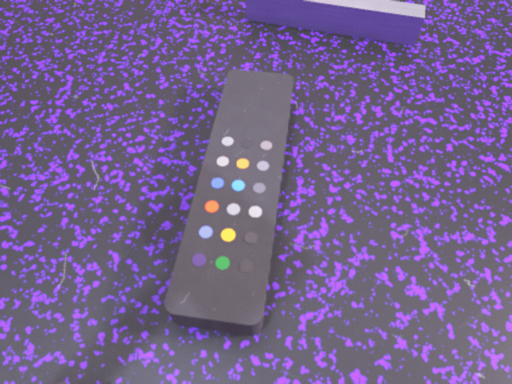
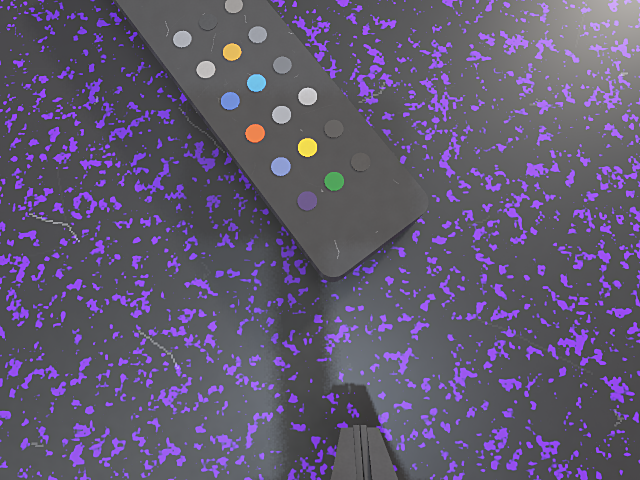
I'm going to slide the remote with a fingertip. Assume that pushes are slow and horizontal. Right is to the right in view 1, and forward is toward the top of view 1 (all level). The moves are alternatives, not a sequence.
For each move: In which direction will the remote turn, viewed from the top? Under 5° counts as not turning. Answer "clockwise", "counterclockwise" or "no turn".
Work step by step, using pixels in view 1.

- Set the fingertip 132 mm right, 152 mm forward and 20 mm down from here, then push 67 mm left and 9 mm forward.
Center of mass: (242, 178)
Path: (350, 141) to (246, 130)
Looking along the push, its line passes 37 mm right of the center of mass.
Pushing on the right turns it counterclockwise.
Answer: counterclockwise

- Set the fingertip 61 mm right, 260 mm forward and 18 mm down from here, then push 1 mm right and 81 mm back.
Center of mass: (242, 178)
Path: (241, 35) to (241, 108)
The line of the push goes through the center of mass.
That leaves almost no lever to turn it.
Answer: no turn

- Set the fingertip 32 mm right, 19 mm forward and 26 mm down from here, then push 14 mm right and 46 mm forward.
Center of mass: (242, 178)
Path: (169, 366) to (206, 273)
Looking along the push, its line passes 1 mm right of the center of mass.
That leaves almost no lever to turn it.
Answer: no turn
